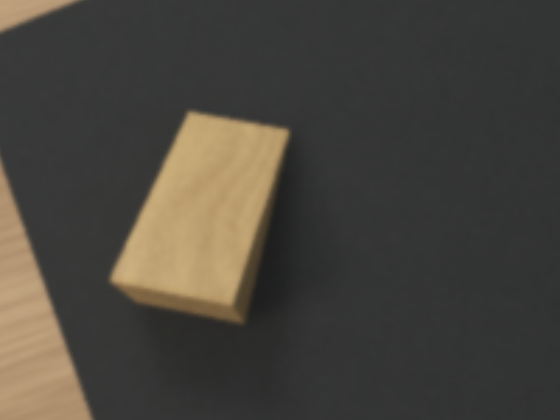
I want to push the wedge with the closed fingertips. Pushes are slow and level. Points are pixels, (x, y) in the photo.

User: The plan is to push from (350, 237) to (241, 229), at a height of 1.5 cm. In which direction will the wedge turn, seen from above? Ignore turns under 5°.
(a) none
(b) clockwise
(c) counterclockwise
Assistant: a

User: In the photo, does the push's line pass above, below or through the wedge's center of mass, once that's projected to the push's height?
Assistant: Through it
